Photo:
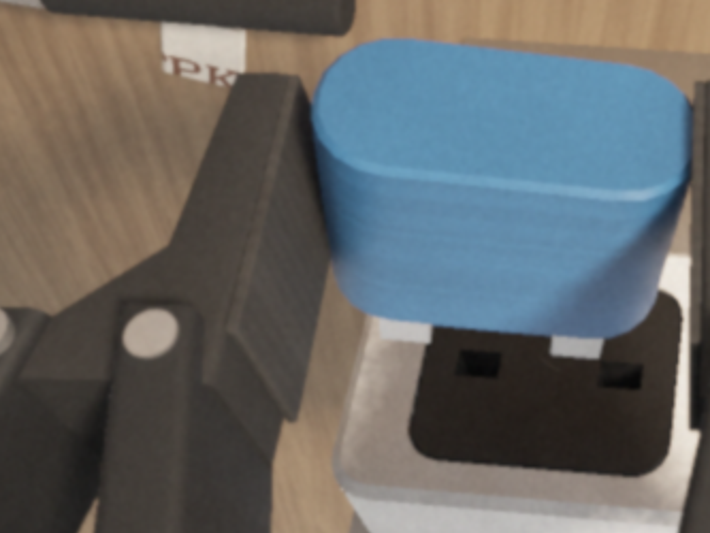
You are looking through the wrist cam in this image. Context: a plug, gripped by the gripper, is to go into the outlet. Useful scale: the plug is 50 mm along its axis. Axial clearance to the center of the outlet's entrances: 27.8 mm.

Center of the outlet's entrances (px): [549, 369]
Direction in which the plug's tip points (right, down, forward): [-0.16, 0.55, 0.82]
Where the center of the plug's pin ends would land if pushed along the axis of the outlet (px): [516, 419]
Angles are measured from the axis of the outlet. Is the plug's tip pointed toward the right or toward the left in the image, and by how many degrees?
Toward the left, 9°
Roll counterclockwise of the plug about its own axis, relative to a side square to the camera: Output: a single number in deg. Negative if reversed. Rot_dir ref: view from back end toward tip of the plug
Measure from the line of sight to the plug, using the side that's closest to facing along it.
-2
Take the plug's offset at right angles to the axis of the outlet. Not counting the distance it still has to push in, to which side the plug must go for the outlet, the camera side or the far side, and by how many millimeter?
To the far side, 6.4 mm.
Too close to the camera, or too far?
Too close.
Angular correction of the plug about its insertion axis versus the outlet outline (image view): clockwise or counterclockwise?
clockwise
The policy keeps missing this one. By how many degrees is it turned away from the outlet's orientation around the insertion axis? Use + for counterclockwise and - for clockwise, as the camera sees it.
4°
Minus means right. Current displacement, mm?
6.6 mm
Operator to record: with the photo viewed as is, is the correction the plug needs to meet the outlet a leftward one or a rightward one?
Rightward
